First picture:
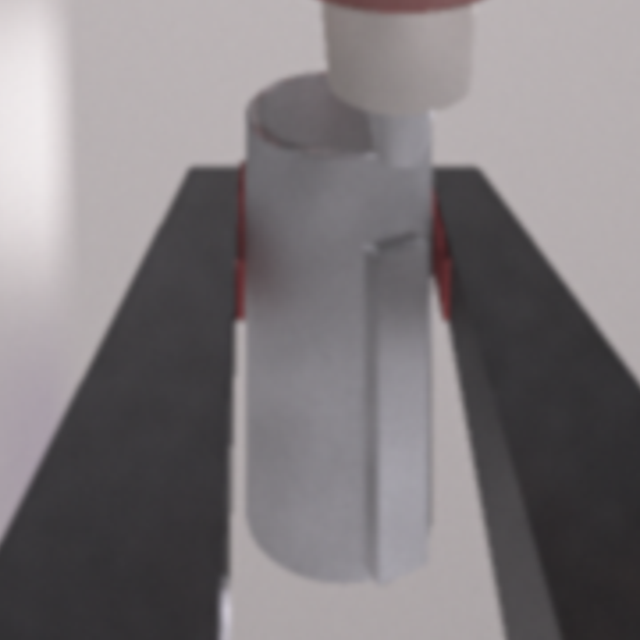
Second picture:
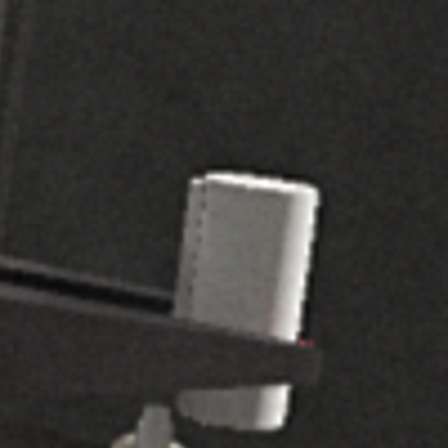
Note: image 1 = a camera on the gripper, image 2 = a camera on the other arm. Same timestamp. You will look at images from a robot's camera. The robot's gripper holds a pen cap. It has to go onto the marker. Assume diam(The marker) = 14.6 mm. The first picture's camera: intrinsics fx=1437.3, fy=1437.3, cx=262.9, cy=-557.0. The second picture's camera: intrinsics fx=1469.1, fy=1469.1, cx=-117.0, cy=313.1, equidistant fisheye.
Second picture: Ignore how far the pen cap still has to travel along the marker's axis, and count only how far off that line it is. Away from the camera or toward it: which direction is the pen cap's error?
Toward the camera.
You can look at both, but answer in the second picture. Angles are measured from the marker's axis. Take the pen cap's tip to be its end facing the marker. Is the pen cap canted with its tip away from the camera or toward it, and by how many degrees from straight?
Tip away from the camera, 2°
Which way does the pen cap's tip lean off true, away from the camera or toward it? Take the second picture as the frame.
Away
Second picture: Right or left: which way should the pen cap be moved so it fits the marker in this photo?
left
